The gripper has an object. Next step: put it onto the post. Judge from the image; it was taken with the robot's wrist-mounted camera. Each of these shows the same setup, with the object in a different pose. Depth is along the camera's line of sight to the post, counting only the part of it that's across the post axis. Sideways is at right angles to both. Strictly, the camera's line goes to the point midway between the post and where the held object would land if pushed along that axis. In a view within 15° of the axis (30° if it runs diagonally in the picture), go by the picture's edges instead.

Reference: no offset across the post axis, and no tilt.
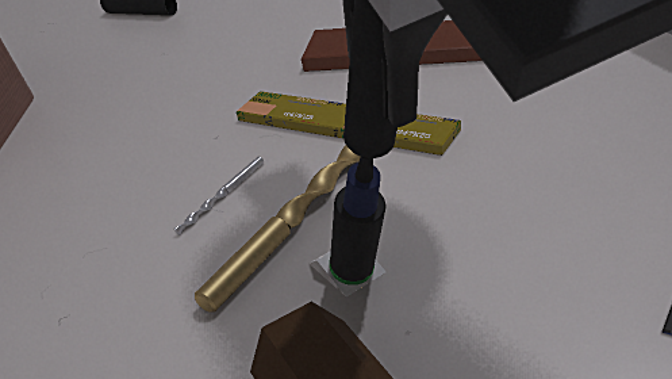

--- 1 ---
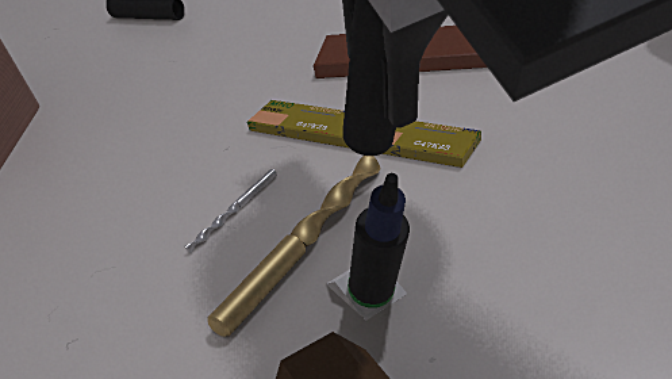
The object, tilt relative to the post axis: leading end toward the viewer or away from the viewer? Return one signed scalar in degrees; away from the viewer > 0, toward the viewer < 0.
2

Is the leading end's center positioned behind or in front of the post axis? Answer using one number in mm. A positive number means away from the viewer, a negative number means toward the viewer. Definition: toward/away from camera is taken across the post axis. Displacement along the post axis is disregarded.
11.4
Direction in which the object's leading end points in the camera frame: [-0.13, 0.38, 0.92]

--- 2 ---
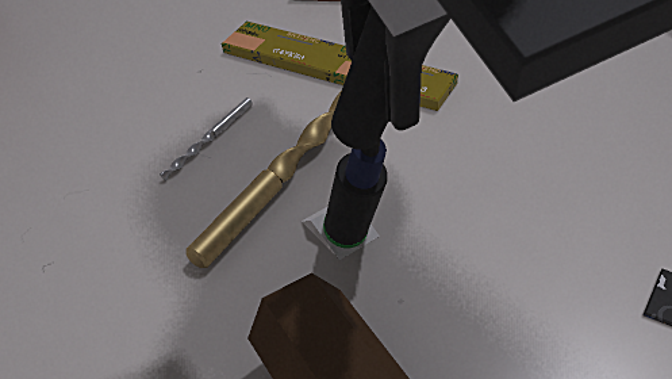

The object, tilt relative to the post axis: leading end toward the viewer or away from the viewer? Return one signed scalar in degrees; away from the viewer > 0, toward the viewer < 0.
-3

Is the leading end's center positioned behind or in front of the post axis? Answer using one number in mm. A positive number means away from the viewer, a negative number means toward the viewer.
-2.5
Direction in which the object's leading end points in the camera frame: [-0.30, 0.31, 0.90]

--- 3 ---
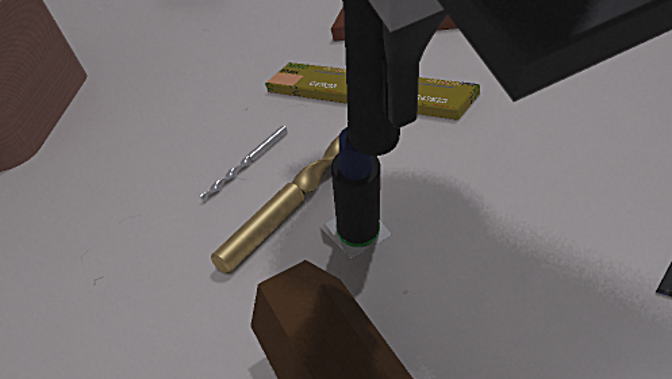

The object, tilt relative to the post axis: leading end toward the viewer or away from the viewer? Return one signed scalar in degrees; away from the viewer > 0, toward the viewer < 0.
2

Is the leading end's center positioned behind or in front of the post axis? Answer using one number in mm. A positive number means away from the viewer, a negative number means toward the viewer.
-12.0
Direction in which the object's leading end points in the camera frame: [-0.03, 0.35, 0.94]

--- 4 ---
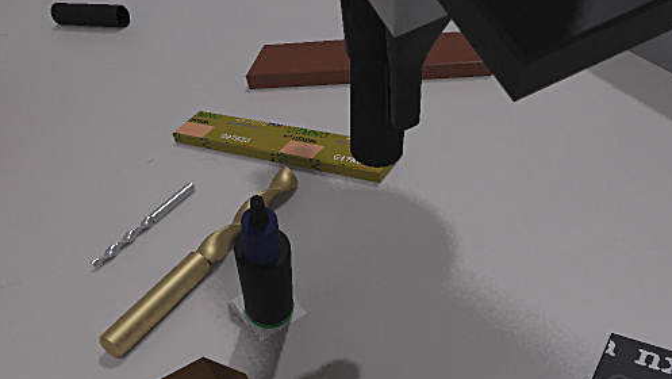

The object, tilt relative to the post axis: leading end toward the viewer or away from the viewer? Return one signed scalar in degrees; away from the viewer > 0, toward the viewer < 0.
-10

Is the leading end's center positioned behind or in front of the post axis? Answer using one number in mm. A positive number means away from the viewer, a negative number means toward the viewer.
14.3
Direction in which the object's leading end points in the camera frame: [-0.04, 0.56, 0.83]

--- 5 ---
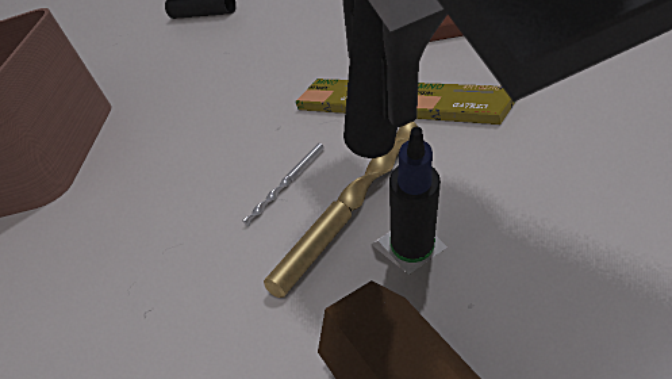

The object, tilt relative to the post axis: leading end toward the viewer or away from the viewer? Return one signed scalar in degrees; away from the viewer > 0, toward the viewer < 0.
-2

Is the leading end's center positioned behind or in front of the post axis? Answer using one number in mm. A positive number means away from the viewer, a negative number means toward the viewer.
-6.0
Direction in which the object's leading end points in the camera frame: [-0.12, 0.41, 0.90]

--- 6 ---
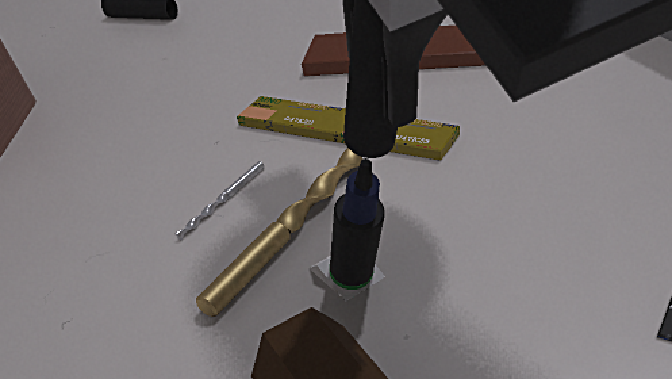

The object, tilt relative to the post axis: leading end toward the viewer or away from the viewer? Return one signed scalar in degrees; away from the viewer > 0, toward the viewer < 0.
0

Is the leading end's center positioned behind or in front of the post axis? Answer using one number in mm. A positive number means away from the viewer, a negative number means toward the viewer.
0.2
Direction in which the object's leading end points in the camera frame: [-0.12, 0.41, 0.90]

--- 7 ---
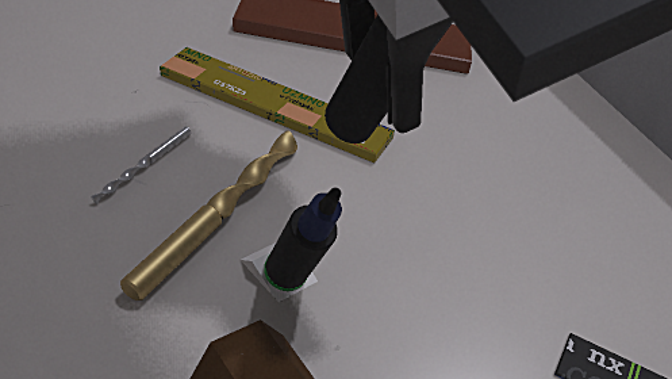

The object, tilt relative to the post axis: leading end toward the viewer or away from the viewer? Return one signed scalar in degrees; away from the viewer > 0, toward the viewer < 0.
3

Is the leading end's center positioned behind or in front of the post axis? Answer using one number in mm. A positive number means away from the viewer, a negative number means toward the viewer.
8.7
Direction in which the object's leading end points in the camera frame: [-0.40, 0.24, 0.89]
